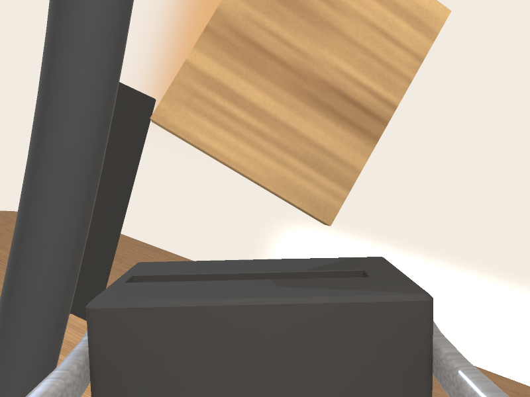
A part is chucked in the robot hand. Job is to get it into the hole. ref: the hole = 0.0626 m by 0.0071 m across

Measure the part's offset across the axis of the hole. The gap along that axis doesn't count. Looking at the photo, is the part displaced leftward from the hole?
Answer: Yes
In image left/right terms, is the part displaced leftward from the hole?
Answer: Yes
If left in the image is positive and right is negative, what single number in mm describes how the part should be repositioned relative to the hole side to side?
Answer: -0.7 mm
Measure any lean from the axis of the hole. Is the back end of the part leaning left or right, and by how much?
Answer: Right, 31.6°
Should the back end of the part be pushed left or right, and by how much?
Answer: Left, 31.6°
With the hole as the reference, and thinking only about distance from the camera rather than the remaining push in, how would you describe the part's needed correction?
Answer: Closer to the camera
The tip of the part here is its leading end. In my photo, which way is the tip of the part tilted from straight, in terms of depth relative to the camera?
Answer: Toward the camera
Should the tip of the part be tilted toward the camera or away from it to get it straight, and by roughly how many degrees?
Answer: Away from the camera, 8.1°
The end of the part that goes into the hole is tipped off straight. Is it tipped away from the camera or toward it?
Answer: toward
